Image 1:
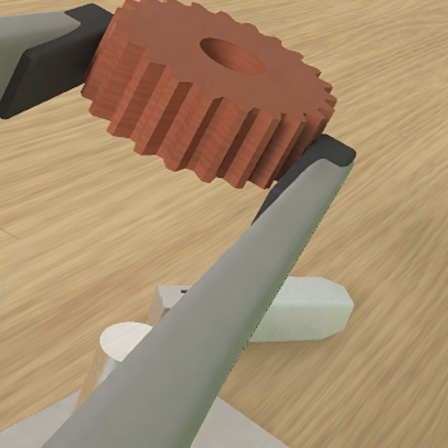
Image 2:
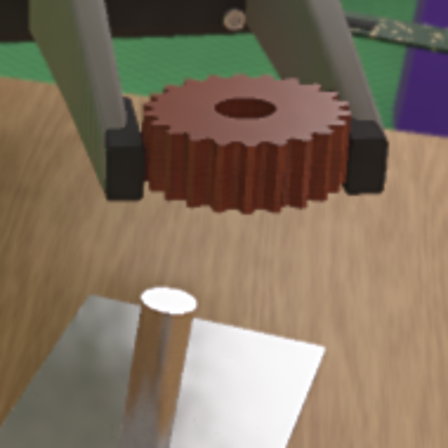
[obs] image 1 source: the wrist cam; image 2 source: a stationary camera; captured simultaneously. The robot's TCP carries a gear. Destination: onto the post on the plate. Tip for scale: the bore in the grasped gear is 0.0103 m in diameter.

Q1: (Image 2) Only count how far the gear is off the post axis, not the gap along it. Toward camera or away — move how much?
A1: 11.3 mm away from the camera.
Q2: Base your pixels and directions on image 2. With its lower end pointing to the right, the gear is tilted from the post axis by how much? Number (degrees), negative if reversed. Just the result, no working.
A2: 7
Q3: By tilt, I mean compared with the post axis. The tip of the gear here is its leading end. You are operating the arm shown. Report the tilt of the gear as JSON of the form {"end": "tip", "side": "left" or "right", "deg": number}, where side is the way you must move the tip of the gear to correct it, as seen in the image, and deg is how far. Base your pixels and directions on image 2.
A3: {"end": "tip", "side": "left", "deg": 7}
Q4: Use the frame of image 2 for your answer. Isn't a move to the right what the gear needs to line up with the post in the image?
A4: No
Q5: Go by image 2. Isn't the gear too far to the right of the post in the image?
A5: Yes
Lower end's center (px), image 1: [198, 121]
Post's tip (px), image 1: [135, 342]
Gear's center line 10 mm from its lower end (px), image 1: [227, 68]
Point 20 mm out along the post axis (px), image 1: [177, 231]
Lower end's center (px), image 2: [241, 174]
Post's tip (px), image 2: [169, 300]
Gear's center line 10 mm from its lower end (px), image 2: [244, 120]
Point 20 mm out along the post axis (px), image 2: [186, 201]
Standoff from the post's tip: 31.0 mm
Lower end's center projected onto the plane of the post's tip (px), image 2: [211, 334]
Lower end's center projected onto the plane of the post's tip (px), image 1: [137, 286]
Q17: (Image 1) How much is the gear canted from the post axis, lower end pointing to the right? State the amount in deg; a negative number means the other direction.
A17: -7
